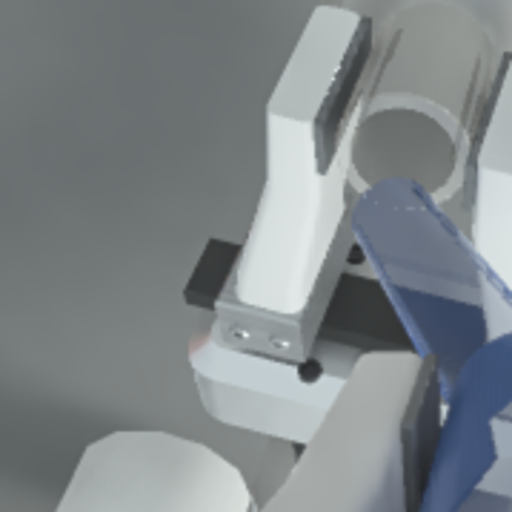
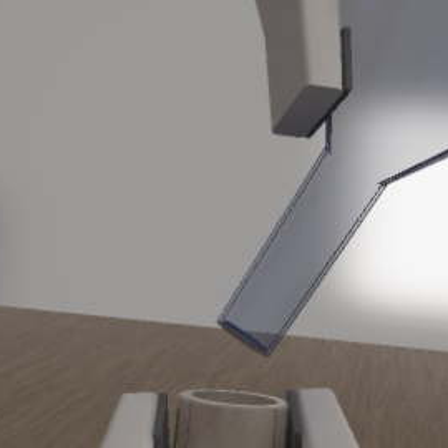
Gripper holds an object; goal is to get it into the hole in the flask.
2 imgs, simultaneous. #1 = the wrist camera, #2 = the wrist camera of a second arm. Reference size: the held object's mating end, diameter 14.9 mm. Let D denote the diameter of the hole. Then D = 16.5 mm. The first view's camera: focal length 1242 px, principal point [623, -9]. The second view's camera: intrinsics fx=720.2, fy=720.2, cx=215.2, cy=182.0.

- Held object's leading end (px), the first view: [390, 213]
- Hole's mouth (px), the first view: [403, 154]
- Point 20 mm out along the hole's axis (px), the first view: [377, 233]
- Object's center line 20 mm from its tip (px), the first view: [440, 285]
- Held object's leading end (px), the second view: [242, 339]
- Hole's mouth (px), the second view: [234, 397]
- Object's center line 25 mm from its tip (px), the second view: [312, 232]
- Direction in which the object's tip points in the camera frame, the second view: [-0.56, 0.78, -0.27]
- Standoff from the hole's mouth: 11.2 mm
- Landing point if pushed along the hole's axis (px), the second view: [237, 400]
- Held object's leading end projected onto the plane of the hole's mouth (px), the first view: [404, 170]

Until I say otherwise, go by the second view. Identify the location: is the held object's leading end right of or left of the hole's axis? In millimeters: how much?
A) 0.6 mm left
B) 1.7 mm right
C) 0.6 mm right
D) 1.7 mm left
C

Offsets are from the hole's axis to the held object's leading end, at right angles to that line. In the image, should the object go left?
Yes

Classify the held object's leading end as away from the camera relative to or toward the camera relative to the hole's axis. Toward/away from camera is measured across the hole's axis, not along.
Toward

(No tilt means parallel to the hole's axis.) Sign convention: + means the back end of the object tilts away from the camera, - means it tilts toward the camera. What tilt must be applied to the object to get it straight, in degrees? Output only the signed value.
-11

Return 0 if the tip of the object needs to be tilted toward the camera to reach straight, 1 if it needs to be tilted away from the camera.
1

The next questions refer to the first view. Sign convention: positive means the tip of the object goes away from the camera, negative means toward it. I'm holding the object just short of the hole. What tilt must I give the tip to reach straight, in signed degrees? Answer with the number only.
-14

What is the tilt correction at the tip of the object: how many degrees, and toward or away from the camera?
14° toward the camera
